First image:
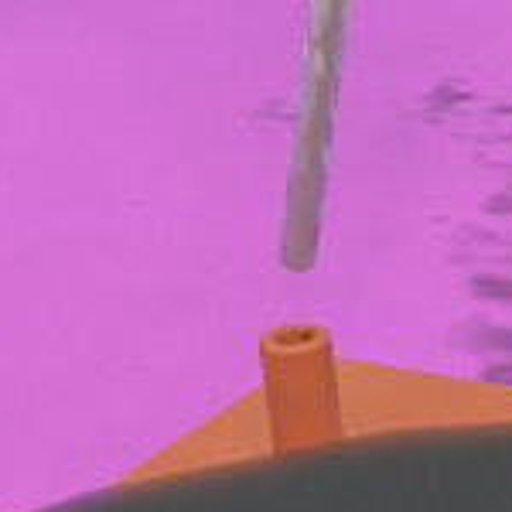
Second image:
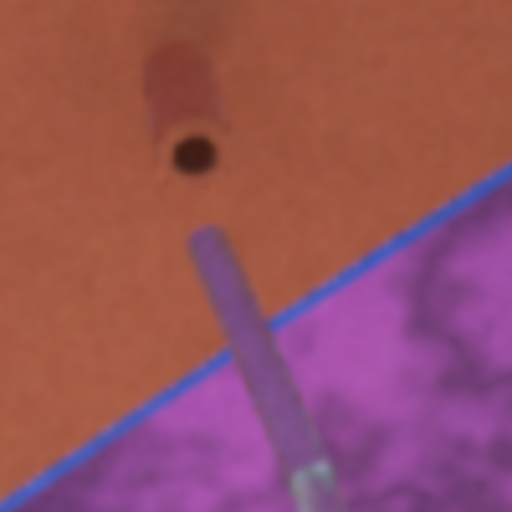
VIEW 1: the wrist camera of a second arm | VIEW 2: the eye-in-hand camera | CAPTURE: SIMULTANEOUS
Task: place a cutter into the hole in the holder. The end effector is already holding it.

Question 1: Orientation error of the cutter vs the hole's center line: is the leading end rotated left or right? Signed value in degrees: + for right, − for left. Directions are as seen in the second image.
-8
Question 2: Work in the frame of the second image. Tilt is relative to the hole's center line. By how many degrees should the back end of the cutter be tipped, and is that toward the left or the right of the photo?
8°, toward the left.
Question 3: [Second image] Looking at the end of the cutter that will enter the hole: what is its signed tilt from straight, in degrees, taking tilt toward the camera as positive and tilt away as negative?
13°
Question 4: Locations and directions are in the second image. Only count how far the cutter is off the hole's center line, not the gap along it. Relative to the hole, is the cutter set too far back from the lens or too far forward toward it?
Too far back from the lens, 3.5 mm.
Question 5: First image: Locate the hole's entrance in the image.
(294, 335)
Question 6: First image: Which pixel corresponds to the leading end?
(296, 263)
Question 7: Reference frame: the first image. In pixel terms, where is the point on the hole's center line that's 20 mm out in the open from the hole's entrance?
(268, 139)
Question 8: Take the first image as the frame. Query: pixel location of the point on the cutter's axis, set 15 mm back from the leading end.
(315, 118)
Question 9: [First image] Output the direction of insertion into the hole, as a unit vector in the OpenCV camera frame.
[0.15, 0.94, 0.31]
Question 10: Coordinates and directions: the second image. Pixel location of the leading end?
(206, 240)
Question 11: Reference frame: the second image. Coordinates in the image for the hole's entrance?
(195, 157)
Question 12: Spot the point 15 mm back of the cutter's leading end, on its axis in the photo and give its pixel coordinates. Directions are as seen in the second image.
(258, 359)
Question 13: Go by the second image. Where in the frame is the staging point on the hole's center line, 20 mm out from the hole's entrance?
(218, 269)
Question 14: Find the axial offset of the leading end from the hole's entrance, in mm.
8.6 mm
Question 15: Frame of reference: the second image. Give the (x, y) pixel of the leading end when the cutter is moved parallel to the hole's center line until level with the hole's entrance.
(196, 194)
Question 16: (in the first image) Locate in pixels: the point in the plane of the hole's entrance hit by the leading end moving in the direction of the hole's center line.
(307, 347)
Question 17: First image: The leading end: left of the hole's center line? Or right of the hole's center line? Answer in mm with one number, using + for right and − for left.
1.1
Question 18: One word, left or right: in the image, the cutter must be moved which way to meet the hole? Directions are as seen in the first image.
left
